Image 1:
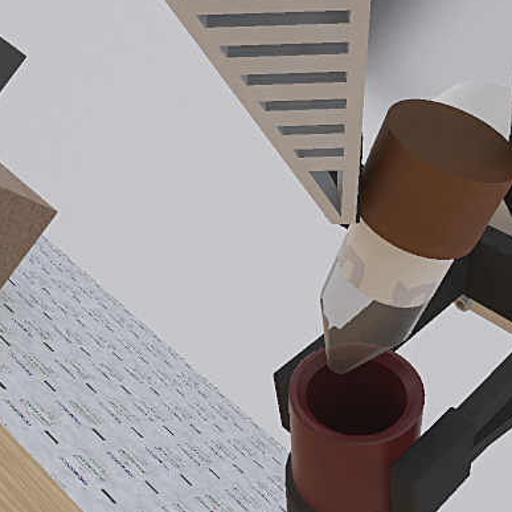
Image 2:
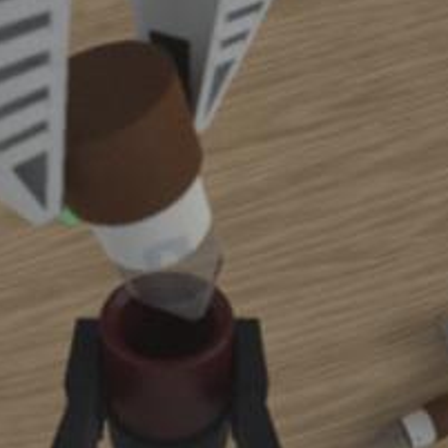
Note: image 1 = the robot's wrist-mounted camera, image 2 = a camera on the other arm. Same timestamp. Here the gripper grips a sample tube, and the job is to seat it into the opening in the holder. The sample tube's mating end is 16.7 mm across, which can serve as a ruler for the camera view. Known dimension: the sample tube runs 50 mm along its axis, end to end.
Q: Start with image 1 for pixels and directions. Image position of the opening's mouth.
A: (356, 388)
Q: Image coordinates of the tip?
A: (338, 364)
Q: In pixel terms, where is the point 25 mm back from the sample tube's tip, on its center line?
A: (387, 267)
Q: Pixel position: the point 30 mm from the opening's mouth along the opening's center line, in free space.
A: (361, 256)
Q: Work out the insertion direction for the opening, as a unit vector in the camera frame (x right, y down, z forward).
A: [0.02, 0.80, 0.60]
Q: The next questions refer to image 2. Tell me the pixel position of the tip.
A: (194, 309)
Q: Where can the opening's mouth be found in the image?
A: (166, 315)
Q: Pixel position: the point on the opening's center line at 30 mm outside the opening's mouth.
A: (163, 178)
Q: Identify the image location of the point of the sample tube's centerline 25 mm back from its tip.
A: (154, 222)
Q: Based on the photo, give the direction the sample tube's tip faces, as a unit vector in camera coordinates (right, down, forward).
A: [0.28, 0.70, 0.65]
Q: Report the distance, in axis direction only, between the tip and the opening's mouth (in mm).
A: 2.0
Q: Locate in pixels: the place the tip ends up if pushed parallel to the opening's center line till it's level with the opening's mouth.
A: (194, 317)
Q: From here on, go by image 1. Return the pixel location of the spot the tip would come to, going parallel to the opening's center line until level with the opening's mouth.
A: (338, 372)
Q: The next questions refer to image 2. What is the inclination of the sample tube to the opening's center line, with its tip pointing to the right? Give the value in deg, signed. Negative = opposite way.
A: 14.7
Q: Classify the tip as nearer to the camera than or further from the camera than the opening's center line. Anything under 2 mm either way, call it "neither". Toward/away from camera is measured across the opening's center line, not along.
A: neither
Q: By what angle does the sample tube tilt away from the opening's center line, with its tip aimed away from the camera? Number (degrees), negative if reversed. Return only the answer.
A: 11.1
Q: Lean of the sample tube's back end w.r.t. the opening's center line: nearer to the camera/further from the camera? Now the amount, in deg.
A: 11.1 deg nearer
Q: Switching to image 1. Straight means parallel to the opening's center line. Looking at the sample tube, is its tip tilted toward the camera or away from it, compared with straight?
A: away
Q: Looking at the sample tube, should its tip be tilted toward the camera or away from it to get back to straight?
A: toward
